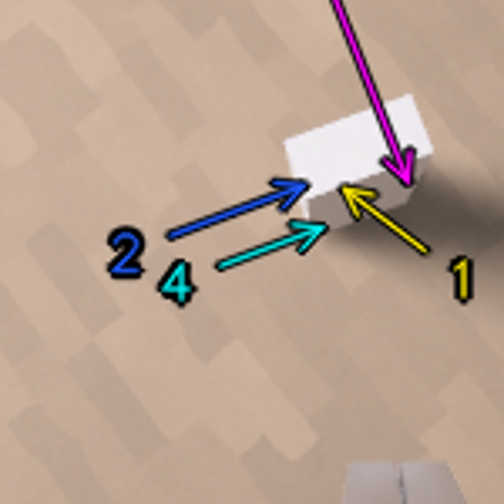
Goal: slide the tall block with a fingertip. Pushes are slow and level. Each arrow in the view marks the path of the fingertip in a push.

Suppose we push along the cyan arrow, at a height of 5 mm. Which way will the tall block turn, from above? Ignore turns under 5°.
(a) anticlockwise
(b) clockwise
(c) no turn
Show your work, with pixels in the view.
The push goes from (220, 266) to (321, 227).
In the view, it goes mostly right.
The center of mass is at (354, 176). Projected to the push's height, it's at (351, 196).
The push's line passes below the center of mass.
Pushing right, below the center of mass, turns it counterclockwise.
Answer: a
